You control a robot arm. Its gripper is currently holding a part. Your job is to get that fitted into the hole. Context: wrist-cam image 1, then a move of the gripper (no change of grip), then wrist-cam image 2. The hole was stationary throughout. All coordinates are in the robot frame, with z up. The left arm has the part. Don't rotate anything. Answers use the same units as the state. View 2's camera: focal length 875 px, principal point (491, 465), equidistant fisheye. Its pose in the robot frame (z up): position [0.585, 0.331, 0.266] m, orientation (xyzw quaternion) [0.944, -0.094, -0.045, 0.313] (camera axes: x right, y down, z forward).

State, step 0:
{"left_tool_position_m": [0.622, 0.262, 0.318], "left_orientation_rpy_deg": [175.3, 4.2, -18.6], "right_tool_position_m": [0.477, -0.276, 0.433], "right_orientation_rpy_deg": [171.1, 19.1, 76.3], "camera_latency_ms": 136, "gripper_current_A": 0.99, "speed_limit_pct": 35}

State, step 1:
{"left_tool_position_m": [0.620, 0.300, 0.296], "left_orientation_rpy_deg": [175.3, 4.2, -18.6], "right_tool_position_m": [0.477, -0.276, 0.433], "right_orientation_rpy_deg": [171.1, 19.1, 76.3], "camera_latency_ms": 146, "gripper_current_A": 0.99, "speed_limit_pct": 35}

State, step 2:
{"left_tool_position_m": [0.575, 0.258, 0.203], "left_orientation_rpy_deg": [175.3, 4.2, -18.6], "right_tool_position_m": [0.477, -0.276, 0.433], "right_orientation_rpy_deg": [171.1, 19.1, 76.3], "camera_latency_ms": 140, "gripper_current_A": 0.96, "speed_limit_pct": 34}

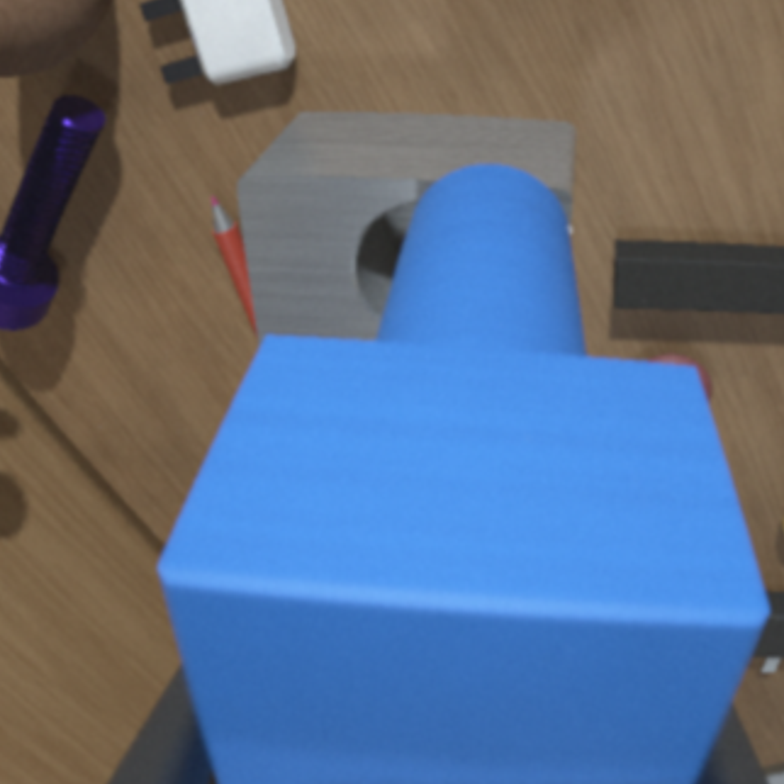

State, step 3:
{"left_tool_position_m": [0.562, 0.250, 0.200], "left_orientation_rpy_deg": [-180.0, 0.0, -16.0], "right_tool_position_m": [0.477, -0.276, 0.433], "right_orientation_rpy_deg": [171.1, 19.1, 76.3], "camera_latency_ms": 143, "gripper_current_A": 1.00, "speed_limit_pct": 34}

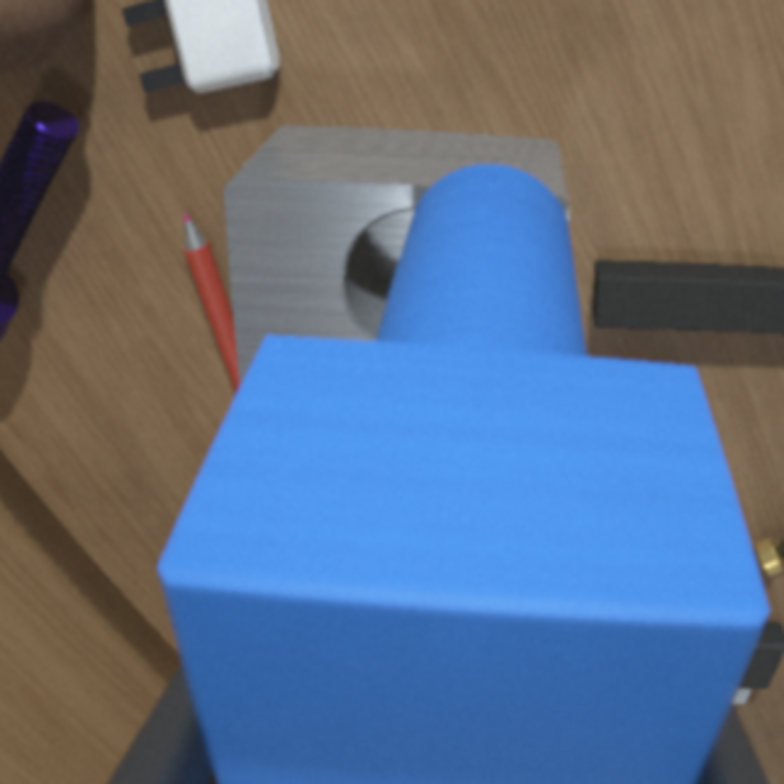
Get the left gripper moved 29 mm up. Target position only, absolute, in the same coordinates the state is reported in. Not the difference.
[0.562, 0.250, 0.229]
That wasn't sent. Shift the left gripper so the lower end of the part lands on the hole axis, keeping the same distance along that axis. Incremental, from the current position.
[-0.021, -0.013, 0.000]
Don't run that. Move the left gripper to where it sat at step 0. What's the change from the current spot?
[0.060, 0.012, 0.118]
